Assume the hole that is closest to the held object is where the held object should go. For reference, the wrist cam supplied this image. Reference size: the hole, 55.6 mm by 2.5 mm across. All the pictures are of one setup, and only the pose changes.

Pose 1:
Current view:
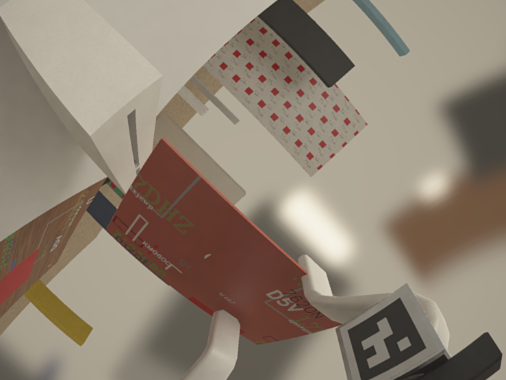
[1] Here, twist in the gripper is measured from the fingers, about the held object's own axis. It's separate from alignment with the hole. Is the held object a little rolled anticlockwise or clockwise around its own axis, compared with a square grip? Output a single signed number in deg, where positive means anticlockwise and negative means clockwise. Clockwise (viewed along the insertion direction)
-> 16
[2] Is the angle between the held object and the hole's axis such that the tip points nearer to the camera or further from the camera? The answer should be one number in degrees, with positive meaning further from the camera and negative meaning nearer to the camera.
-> 1
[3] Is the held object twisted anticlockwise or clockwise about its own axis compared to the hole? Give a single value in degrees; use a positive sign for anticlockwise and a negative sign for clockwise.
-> -34
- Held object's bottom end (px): (125, 193)
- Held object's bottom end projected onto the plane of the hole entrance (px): (108, 175)
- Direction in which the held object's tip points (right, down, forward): [-0.70, -0.68, -0.22]

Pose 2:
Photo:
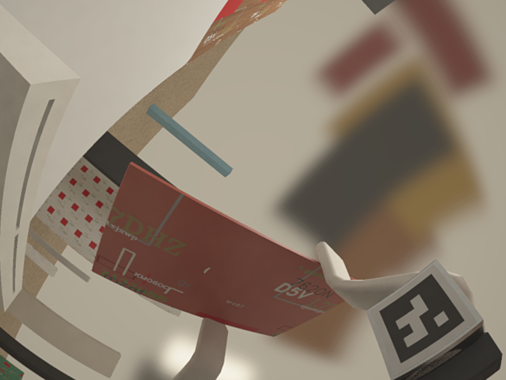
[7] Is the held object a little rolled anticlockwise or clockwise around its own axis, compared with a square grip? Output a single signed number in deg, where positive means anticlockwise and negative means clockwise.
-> 8
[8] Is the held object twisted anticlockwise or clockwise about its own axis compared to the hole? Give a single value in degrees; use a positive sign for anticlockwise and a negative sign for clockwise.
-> 9
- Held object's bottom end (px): (103, 230)
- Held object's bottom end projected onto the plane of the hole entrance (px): (29, 164)
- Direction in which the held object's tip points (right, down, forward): [-0.79, -0.48, -0.38]

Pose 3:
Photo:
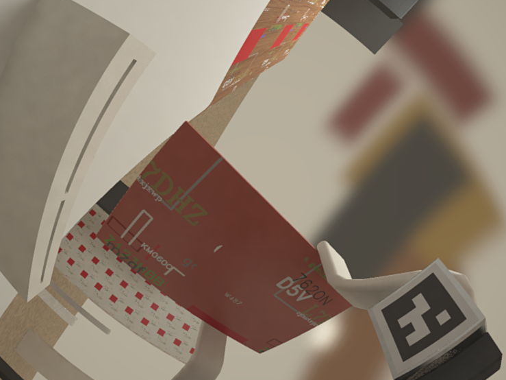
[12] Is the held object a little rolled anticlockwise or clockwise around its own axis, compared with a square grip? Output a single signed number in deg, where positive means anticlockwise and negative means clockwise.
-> 0
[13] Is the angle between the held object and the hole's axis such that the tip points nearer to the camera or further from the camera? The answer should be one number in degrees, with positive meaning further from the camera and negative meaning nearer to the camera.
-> -10
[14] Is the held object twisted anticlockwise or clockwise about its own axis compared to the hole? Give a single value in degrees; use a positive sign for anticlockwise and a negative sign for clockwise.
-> 8
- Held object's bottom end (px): (130, 187)
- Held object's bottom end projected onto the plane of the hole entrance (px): (77, 139)
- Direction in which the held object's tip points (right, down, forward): [-0.69, -0.68, -0.26]

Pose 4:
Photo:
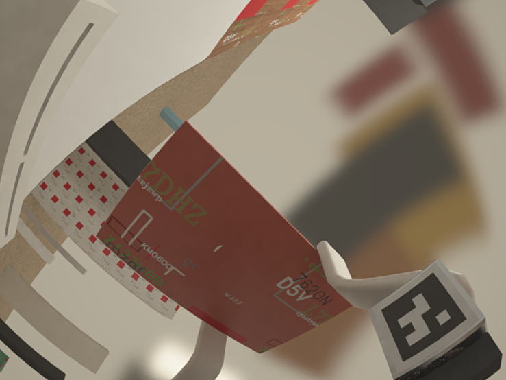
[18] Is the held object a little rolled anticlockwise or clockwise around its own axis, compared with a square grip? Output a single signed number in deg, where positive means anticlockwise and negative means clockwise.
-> 0
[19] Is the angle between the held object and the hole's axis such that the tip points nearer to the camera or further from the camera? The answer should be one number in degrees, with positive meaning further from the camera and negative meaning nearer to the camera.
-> 0
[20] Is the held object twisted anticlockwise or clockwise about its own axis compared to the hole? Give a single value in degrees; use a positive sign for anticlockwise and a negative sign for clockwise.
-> 0
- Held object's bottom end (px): (130, 187)
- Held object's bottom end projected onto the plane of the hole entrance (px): (48, 96)
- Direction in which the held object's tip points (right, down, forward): [-0.69, -0.68, -0.26]
